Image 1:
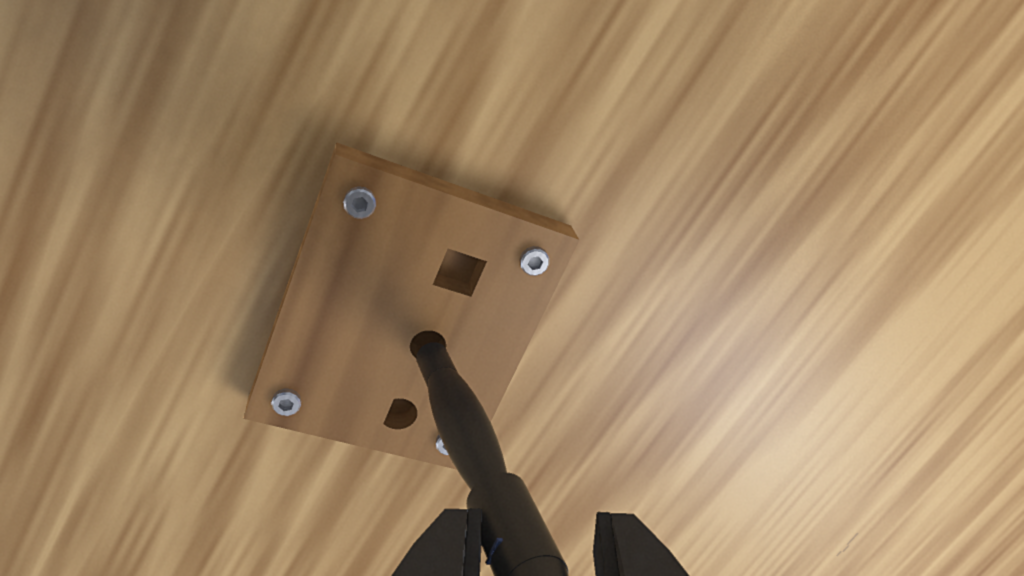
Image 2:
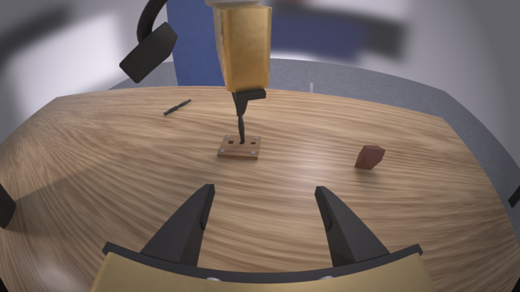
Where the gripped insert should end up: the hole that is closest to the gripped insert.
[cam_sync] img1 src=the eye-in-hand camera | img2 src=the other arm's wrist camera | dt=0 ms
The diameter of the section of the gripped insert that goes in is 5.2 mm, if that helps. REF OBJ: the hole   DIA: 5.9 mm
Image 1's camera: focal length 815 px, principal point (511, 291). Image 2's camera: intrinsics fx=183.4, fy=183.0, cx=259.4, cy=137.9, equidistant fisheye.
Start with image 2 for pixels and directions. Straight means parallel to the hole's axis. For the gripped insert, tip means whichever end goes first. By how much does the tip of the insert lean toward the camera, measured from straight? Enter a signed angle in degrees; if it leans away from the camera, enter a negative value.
10°

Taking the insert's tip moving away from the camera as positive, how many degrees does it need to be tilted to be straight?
10°

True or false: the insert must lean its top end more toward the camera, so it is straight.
True

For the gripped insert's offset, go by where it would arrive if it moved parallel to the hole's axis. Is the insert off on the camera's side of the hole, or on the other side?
the other side

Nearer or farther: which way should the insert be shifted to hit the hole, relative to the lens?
Nearer

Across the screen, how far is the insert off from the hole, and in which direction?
1.4 mm to the right

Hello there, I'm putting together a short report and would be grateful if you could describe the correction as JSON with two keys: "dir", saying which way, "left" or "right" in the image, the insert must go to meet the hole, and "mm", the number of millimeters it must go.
{"dir": "left", "mm": 1.4}

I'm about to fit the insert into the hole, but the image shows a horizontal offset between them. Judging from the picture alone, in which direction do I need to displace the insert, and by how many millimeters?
Left, 1.4 mm.
